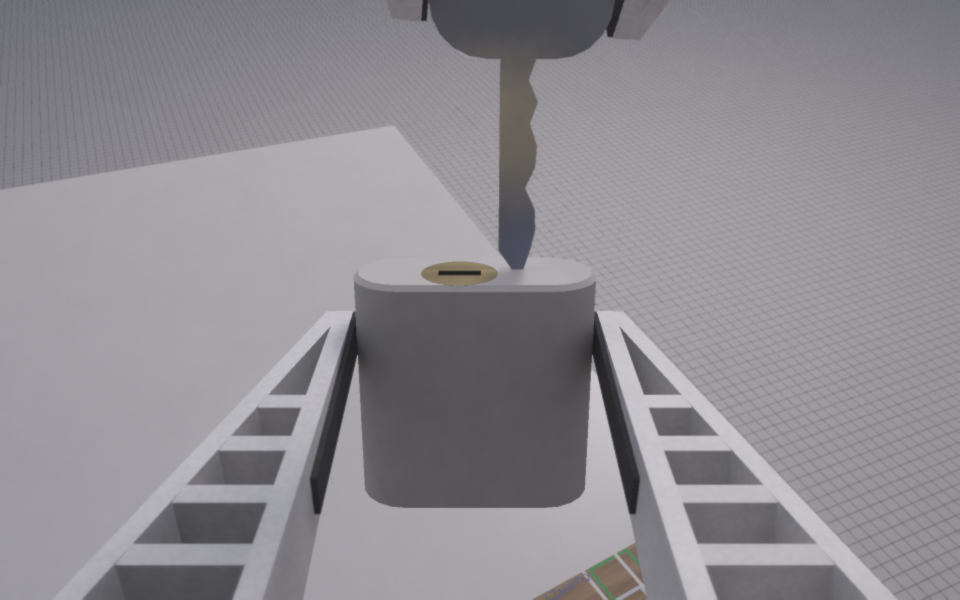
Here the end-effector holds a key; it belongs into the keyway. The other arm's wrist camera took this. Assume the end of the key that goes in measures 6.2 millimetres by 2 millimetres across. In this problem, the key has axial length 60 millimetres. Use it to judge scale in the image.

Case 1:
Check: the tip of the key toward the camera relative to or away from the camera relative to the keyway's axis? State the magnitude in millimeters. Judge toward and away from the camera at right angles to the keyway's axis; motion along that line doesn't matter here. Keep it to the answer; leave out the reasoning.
Away, 1.7 mm

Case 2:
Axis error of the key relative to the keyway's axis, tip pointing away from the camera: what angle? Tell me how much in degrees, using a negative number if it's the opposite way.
-9

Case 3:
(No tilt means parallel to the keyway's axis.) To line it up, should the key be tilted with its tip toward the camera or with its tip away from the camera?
Tilt it 9° with its tip away from the camera.

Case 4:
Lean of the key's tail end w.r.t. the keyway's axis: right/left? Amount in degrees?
0°
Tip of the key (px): (517, 268)
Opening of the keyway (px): (459, 273)
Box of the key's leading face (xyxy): [511, 267, 523, 269]
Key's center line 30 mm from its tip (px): (520, 74)
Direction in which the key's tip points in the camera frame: [0.00, 0.98, 0.19]

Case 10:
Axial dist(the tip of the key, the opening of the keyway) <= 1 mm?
Yes
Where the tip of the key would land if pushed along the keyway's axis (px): (517, 270)
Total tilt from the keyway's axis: 9°
